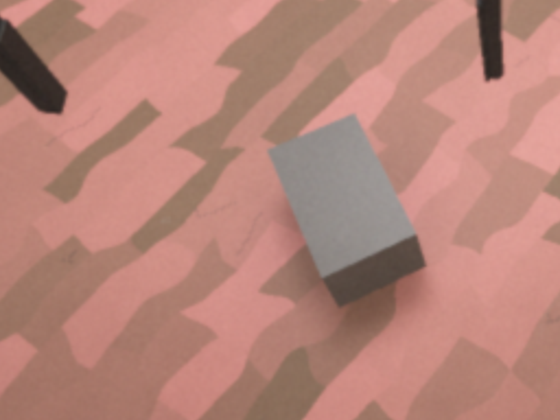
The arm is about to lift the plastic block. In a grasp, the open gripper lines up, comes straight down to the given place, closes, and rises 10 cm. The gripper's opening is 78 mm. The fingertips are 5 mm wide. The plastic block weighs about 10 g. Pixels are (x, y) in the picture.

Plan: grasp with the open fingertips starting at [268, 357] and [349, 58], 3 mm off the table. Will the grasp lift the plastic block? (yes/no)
no
